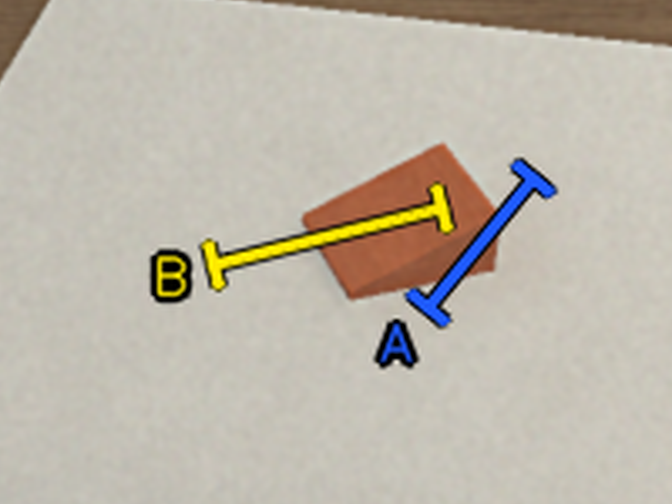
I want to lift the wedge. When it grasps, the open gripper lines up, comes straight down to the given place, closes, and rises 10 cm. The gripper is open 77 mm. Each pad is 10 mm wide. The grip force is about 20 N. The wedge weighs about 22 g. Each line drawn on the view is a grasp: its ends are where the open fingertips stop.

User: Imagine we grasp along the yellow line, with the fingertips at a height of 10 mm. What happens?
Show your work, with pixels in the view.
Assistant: Open fingertips: (213, 265) and (441, 208)
Way in: a finger hits the wedge at (462, 166).
Answer: A finger hits the wedge on the way in.
